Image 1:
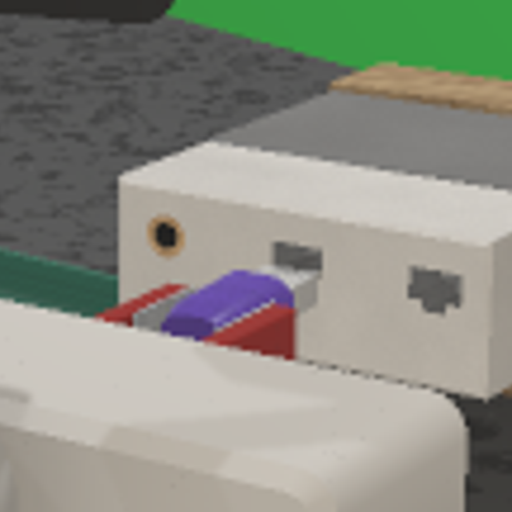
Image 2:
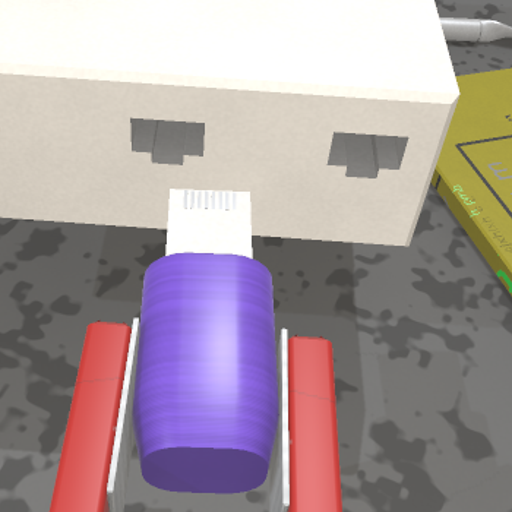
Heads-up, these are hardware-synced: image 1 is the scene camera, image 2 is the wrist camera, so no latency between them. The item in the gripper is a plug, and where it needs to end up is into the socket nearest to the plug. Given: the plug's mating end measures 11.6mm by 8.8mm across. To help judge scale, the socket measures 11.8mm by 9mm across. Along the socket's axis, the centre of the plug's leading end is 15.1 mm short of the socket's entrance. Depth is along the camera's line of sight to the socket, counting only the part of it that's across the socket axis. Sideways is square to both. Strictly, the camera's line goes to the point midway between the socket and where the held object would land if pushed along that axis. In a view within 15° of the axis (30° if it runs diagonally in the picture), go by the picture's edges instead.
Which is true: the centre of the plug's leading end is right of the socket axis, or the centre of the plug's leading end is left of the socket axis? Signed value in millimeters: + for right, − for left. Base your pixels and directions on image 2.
7.6
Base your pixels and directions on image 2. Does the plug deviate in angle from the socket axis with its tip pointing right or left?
Left
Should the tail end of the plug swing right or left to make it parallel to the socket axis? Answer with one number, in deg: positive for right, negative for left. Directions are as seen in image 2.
-2.8
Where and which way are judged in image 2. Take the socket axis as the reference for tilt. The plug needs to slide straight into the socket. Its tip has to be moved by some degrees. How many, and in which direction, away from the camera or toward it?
1.6 degrees, away from the camera.
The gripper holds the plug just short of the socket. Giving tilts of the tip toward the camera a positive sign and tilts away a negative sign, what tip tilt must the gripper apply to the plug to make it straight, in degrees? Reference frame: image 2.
-1.6°
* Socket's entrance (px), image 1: [296, 260]
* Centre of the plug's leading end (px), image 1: [292, 284]
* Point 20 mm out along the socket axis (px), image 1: [247, 283]
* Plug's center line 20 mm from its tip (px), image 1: [246, 312]
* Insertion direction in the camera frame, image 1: [0.57, -0.22, 0.79]
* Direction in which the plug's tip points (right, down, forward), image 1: [0.53, -0.25, 0.81]
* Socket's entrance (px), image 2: [167, 137]
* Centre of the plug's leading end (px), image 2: [209, 205]
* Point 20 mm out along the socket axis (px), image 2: [154, 225]
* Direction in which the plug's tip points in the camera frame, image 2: [0.02, -0.75, 0.66]
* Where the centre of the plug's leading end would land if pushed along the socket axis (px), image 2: [214, 140]
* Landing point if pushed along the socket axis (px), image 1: [328, 266]
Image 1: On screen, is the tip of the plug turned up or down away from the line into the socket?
up
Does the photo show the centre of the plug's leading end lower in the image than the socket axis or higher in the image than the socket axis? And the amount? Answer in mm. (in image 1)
3.9 mm lower
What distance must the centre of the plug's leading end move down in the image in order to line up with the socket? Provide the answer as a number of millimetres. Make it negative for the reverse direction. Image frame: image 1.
-3.9
